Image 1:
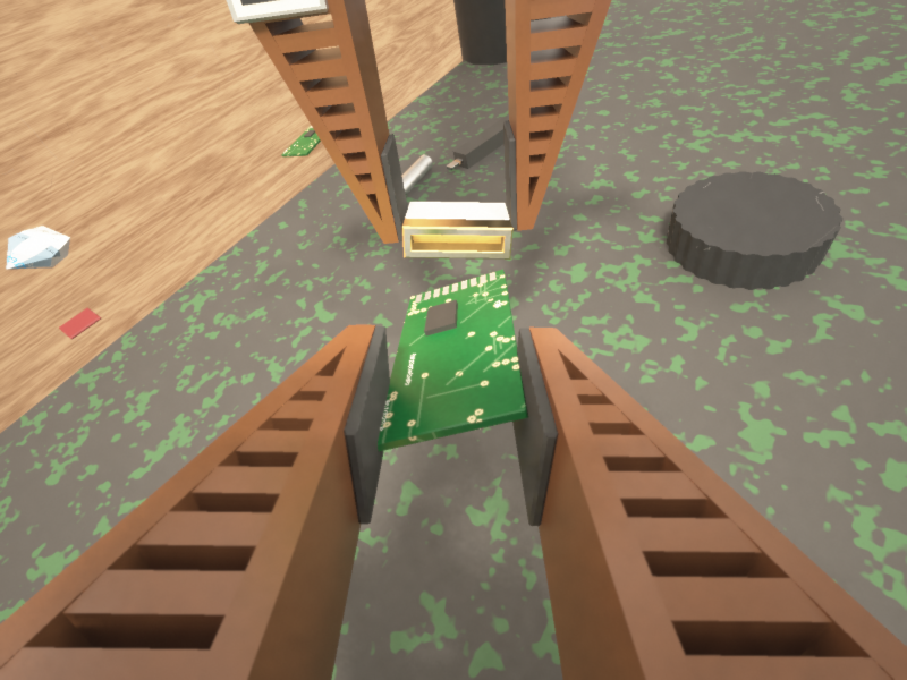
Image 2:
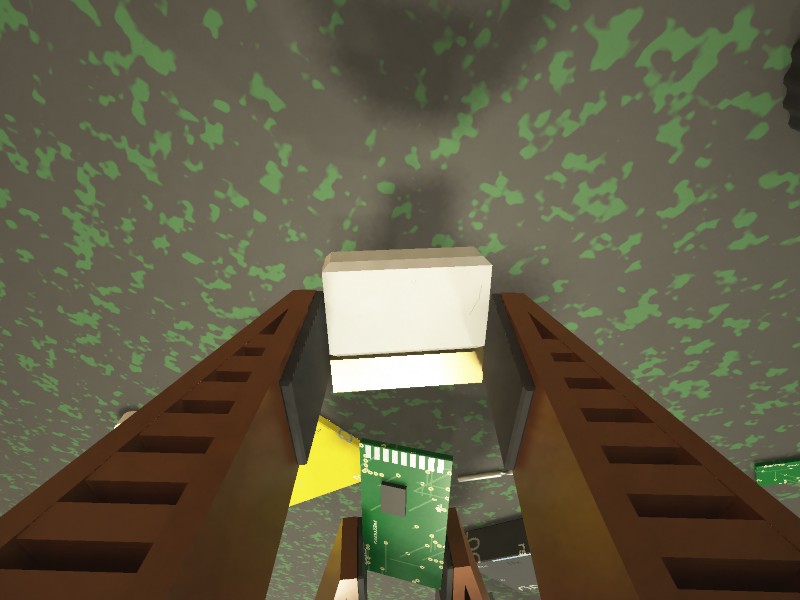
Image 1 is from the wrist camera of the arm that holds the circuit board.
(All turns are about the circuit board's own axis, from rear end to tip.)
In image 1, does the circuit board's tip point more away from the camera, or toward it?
Away
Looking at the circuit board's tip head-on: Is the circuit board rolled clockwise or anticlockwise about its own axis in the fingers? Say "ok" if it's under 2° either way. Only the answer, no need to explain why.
Clockwise
